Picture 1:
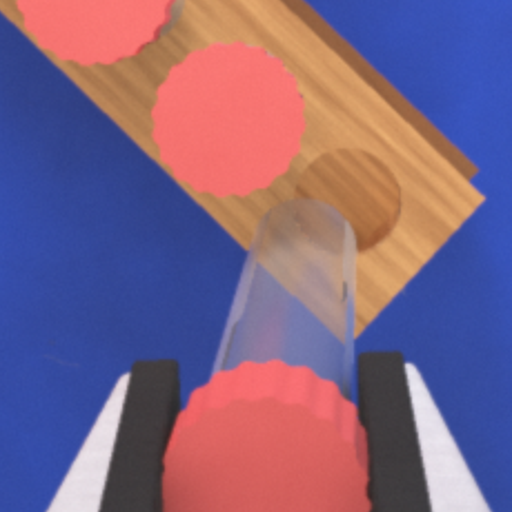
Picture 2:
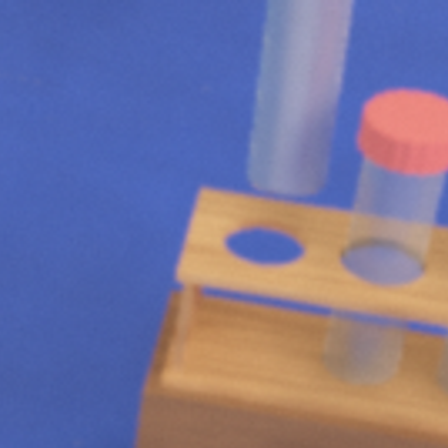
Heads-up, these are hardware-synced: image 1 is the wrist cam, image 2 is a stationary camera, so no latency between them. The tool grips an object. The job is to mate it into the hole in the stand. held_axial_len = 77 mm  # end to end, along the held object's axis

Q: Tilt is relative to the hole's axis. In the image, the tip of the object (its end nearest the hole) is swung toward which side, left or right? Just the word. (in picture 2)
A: right
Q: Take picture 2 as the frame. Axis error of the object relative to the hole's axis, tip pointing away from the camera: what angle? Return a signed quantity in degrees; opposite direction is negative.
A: -11
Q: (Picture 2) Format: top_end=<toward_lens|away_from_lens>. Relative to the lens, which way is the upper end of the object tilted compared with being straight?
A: top_end=away_from_lens
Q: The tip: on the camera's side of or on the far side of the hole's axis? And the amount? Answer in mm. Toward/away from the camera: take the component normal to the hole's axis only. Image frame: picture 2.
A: 11.5 mm to the far side
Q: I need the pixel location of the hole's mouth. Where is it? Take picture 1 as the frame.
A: (347, 202)
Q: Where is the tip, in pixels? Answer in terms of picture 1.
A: (304, 246)
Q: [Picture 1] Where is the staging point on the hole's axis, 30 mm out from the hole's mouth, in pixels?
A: (358, 234)
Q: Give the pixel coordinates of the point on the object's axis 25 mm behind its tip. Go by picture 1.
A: (295, 304)
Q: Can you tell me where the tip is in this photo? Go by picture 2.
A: (285, 183)
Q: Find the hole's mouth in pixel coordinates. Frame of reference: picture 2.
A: (265, 241)
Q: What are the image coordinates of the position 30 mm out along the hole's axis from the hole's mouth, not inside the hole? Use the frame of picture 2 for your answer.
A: (283, 141)
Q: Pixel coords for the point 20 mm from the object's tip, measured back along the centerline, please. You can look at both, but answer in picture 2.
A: (295, 109)
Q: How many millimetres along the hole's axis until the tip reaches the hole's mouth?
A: 11.7 mm
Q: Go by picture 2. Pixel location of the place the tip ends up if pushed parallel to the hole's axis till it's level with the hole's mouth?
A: (278, 221)
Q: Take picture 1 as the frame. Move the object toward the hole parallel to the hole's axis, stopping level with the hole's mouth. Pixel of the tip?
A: (303, 233)
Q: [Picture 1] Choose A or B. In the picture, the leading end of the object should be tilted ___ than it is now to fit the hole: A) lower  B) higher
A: A
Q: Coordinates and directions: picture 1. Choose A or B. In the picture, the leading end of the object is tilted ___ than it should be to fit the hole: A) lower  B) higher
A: B
